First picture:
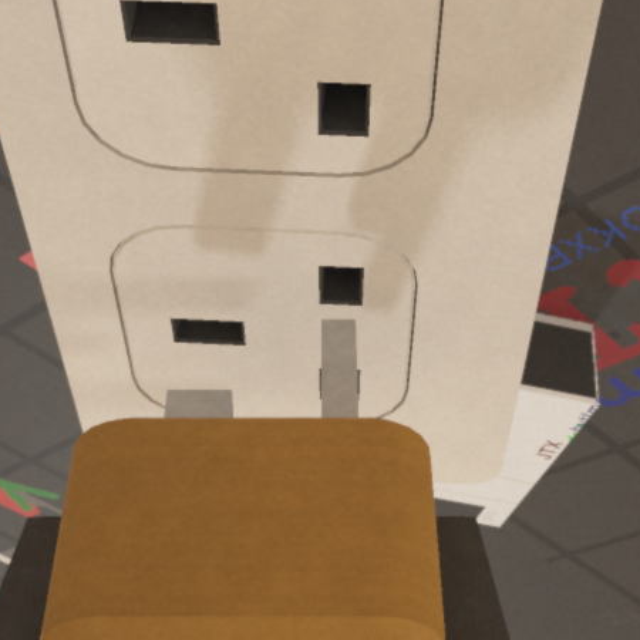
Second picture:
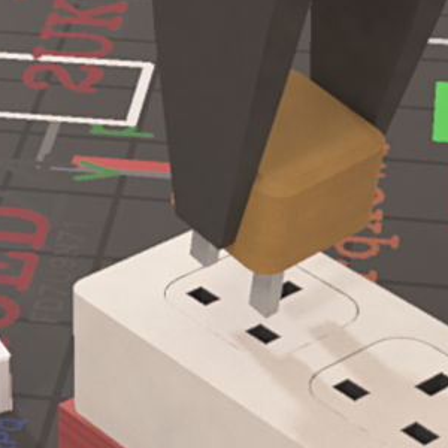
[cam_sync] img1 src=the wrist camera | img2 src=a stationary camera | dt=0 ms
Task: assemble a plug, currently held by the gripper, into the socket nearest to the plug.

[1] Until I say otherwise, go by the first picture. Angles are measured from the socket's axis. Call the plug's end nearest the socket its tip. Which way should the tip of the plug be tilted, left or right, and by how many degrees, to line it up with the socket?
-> Right, 2.5 degrees

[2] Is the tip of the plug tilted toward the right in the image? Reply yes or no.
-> no

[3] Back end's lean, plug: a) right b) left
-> a

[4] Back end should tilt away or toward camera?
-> away

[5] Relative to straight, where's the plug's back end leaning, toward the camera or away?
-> It's leaning toward the camera.

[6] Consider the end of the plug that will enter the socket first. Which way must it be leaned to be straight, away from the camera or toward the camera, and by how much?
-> Toward the camera, 10.3°
